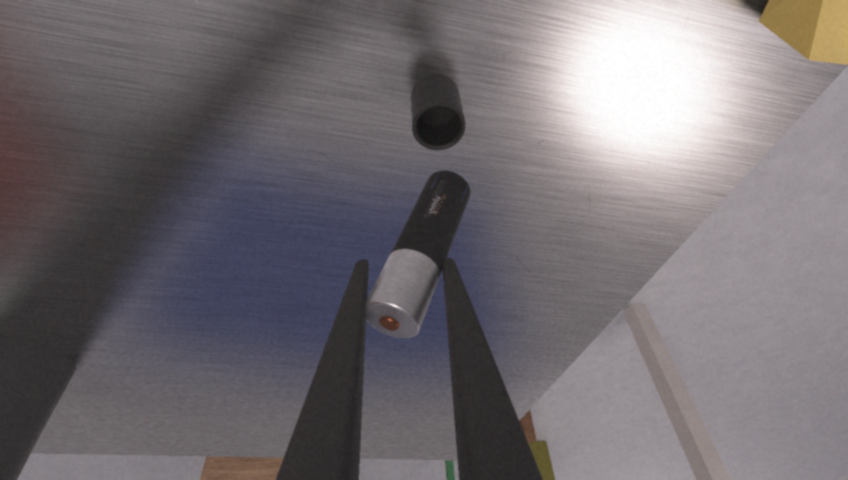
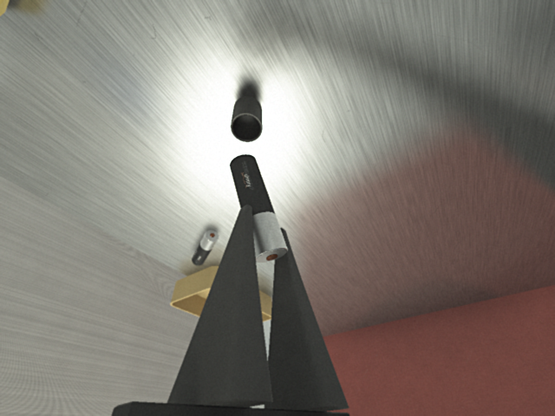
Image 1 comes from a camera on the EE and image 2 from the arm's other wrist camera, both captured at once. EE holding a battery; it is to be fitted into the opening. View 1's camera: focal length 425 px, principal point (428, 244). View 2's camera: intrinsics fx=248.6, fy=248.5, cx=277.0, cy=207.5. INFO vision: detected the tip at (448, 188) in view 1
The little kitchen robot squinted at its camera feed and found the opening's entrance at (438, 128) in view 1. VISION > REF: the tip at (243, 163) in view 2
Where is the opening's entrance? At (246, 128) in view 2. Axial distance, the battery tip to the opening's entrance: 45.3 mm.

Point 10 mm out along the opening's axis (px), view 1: (440, 139)
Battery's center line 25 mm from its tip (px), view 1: (429, 231)
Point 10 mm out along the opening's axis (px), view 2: (246, 135)
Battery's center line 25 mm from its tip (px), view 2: (252, 194)
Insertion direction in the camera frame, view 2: [-0.05, -0.72, 0.69]
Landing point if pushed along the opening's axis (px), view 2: (245, 128)
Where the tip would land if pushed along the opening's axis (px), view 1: (440, 128)
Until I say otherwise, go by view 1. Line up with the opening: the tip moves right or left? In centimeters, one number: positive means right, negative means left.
-0.09
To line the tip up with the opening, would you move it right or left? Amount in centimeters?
0.09 cm left
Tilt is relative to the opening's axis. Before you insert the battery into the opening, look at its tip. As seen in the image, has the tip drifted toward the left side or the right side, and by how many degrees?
The right side, 20 degrees
